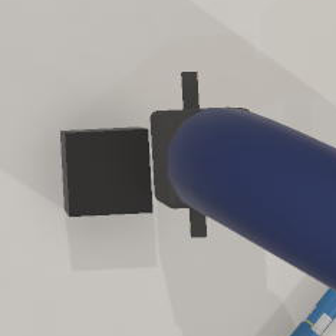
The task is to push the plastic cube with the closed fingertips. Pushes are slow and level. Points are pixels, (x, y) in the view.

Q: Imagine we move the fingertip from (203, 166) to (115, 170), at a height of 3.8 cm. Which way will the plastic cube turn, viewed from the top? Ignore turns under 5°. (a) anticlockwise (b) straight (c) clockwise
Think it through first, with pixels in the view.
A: In the view, it goes mostly left.
The center of mass is at (105, 170).
The push's line passes through the center of mass.
Pushing left, through the center of mass, slides it with almost no turn.
Answer: b
